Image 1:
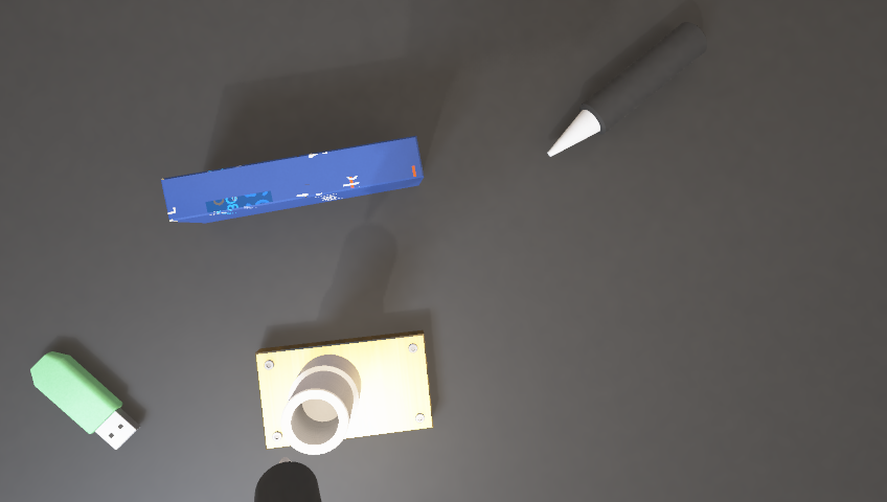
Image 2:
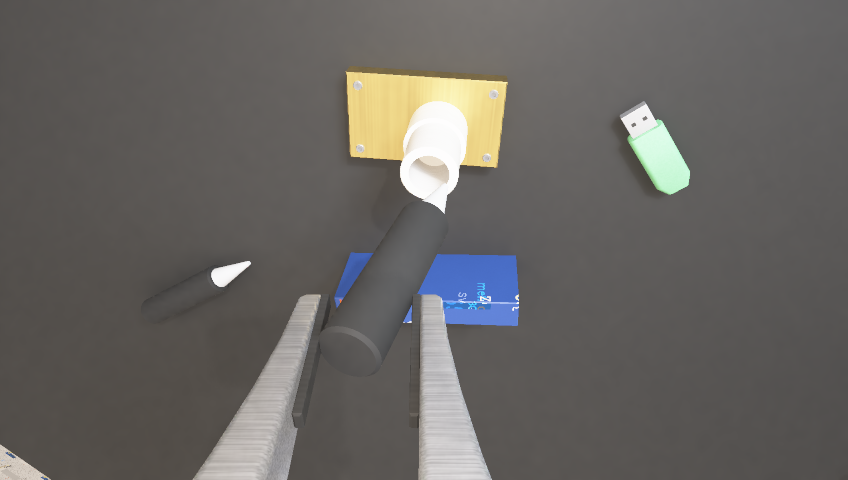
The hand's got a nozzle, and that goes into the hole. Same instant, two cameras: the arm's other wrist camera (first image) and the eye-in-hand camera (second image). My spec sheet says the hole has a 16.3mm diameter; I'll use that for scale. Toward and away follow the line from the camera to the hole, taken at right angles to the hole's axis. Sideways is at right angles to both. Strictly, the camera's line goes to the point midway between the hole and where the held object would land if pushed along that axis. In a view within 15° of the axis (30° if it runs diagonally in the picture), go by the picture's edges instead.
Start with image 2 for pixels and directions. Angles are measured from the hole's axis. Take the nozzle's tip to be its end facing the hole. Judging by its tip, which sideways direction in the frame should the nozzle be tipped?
Left
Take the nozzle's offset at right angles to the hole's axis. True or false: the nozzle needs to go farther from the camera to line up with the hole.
True
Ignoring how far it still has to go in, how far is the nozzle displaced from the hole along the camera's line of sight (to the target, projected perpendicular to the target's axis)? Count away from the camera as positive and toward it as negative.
-6 mm
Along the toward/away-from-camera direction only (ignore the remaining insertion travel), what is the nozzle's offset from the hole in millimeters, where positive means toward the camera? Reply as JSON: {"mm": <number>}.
{"mm": 6}
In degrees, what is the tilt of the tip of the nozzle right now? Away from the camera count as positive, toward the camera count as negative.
-3.0°
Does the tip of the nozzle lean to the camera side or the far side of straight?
It leans to the camera side, by 3.0°.
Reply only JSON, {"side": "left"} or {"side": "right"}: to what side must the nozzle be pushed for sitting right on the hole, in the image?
{"side": "left"}
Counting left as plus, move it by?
7 mm
